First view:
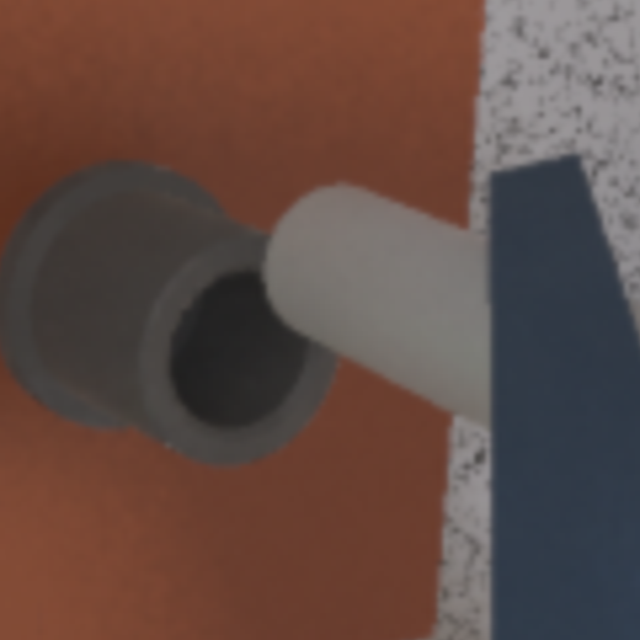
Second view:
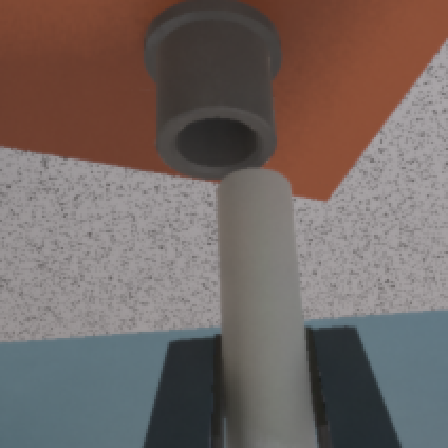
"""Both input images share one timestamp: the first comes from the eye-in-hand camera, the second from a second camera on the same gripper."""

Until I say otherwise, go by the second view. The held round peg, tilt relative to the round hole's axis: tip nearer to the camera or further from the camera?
further
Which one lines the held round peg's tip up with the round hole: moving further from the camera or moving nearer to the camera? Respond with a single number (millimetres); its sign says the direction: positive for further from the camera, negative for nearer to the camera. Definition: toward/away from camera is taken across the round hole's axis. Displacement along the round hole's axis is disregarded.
-7
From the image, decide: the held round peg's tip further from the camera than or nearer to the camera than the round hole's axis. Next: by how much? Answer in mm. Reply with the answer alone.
7 mm further
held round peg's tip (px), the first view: (332, 261)
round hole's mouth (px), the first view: (245, 352)
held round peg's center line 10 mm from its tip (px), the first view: (403, 294)
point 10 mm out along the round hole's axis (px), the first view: (318, 386)
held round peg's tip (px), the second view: (253, 191)
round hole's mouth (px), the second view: (217, 146)
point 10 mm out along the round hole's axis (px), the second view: (219, 200)
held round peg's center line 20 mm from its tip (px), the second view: (261, 298)
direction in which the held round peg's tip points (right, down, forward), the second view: [-0.14, -0.79, 0.60]
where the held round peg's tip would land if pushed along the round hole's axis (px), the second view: (252, 173)
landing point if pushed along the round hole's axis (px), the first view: (307, 251)
